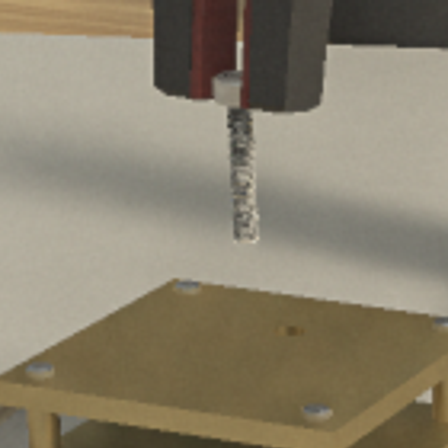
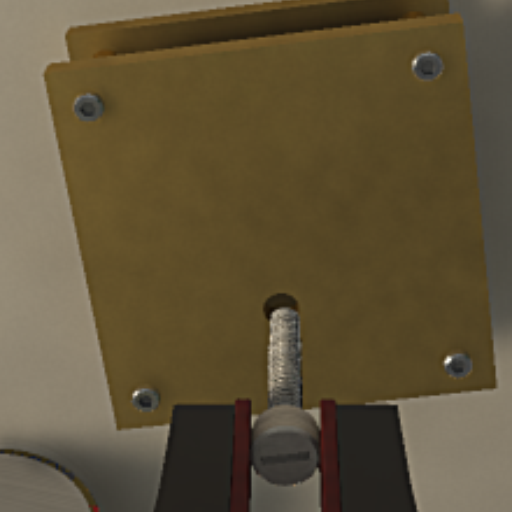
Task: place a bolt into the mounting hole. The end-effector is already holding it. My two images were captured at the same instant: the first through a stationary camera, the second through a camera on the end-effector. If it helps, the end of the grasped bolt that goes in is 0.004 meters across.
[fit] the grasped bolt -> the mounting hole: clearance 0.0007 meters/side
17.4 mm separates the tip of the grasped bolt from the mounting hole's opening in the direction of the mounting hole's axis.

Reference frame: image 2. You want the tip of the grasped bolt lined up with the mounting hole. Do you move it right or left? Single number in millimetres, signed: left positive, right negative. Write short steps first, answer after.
Tip at (285, 320), mounting hole at (281, 309)
Gap along the axis ≈ 17.4 mm
Pushed straight in, it lands at (285, 248)
Its miss has a component of 3.5 px right
Scale that way ≈ 6.85 px/mm
Offset = 3.5 / 6.85 = 0.5 mm
Answer: 0.5
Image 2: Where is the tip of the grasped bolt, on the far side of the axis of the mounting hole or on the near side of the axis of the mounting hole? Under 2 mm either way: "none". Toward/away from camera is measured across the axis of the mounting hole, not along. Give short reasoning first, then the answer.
Image 2: tip at (285, 320), mounting hole at (281, 309)
Image 1: tip at (246, 239), mounting hole at (289, 331)
Let g be the gap along the axis, d the offset away from image 2's camera, and s the offset to the right in image 2
s ≈ 0.5 mm
In image 2 it looks 1.4 mm out along the axis: 0.56 g + 0.83 d = 1.4
In image 1 it looks 14.2 mm out along the axis: 0.95 g + 0.25 d + 0.17 s = 14.2
Solving: g = 17.5 mm, d = -10.1 mm
Answer: near side
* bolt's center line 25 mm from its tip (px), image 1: (237, 78)
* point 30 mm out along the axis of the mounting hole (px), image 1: (283, 145)
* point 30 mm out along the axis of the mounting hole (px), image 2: (280, 456)
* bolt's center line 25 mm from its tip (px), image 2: (285, 456)
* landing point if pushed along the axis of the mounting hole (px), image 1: (250, 347)
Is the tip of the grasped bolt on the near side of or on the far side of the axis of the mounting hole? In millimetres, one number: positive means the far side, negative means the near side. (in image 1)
-8.0
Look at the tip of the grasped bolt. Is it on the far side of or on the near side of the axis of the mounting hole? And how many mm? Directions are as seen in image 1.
near side, 8.0 mm
